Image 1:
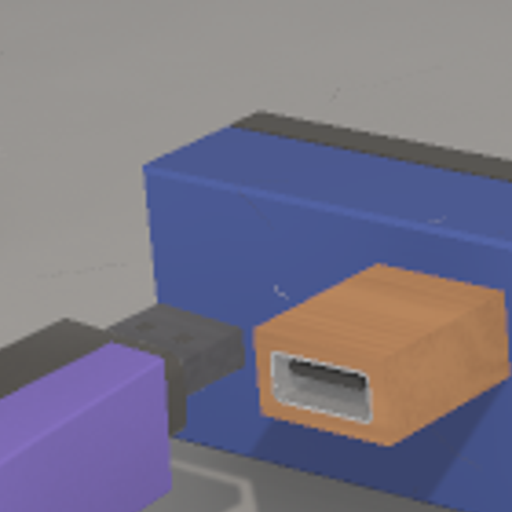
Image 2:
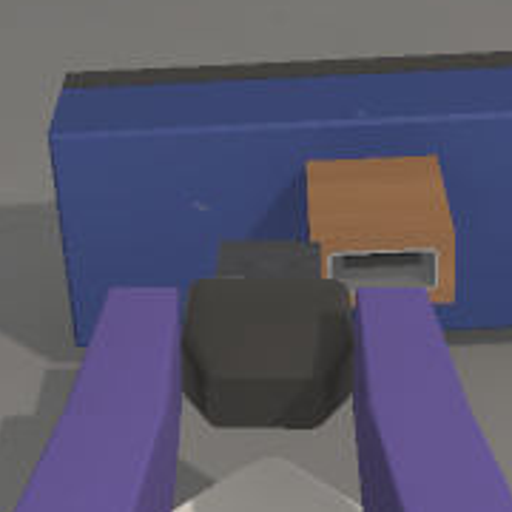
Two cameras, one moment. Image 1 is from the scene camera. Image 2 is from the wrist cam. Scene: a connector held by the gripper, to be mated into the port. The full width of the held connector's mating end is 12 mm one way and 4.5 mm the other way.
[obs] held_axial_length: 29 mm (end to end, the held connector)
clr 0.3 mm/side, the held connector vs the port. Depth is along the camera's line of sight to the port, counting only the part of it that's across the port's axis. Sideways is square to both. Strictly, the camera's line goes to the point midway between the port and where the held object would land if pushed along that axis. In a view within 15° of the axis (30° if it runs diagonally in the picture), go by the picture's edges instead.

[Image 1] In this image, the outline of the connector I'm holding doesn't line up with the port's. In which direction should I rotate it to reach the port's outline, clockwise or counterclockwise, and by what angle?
Counterclockwise, 3°.
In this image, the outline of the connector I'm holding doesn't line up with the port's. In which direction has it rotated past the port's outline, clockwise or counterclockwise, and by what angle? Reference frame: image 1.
Clockwise, 3°.
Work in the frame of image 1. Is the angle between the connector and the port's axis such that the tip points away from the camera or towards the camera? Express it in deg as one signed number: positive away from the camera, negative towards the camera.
-1
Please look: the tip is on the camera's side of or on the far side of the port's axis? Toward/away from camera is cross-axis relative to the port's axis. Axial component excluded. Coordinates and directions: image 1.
far side
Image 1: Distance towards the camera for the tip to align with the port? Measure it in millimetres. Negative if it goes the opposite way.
9
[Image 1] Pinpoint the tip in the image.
(202, 333)
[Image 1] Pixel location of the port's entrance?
(321, 387)
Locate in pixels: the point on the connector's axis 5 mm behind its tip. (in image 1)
(170, 350)
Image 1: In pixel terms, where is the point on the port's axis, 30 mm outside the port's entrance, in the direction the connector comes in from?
(126, 494)
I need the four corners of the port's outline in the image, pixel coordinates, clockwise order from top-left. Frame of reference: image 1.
(272, 353), (366, 375), (370, 421), (276, 398)
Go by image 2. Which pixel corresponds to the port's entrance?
(383, 271)
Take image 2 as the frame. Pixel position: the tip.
(270, 256)
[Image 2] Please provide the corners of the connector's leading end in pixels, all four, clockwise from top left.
(219, 239), (321, 240), (320, 272), (219, 272)
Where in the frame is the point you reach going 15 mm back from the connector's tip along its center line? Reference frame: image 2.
(268, 326)
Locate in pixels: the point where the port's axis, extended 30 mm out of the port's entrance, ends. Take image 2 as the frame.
(404, 422)
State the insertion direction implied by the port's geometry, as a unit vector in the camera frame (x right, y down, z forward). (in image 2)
[-0.01, -0.44, 0.90]
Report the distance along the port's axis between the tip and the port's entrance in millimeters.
3 mm
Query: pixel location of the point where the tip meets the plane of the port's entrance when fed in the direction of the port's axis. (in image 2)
(270, 245)
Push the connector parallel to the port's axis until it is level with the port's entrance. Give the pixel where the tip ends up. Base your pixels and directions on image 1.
(218, 325)
